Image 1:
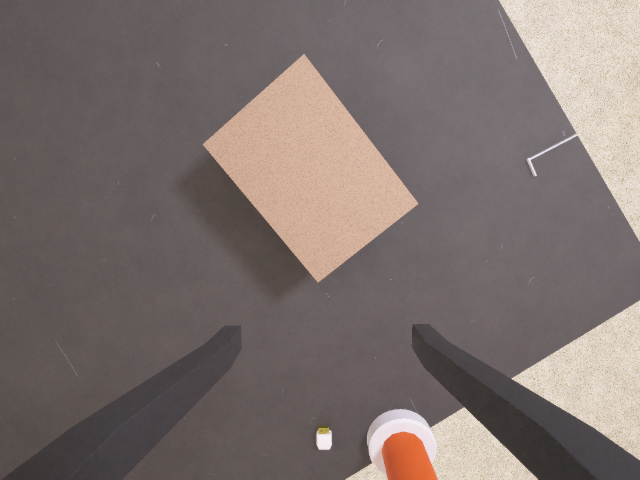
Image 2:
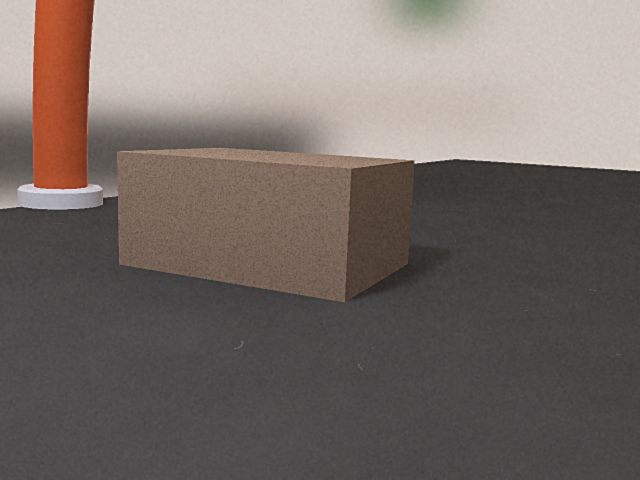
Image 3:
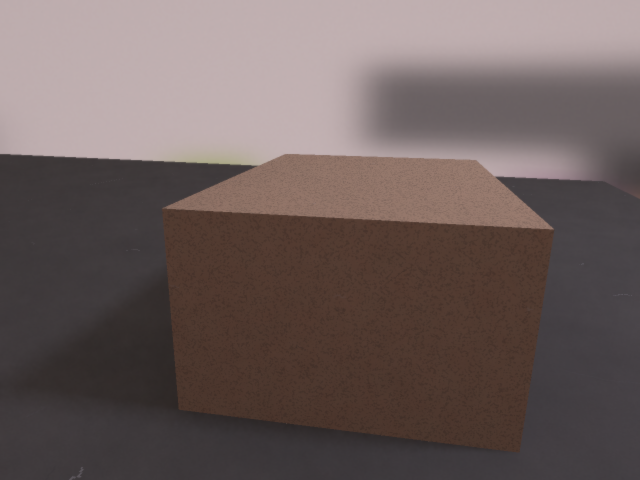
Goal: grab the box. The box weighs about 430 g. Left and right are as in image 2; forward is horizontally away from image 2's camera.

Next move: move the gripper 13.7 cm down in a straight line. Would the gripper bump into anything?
No.
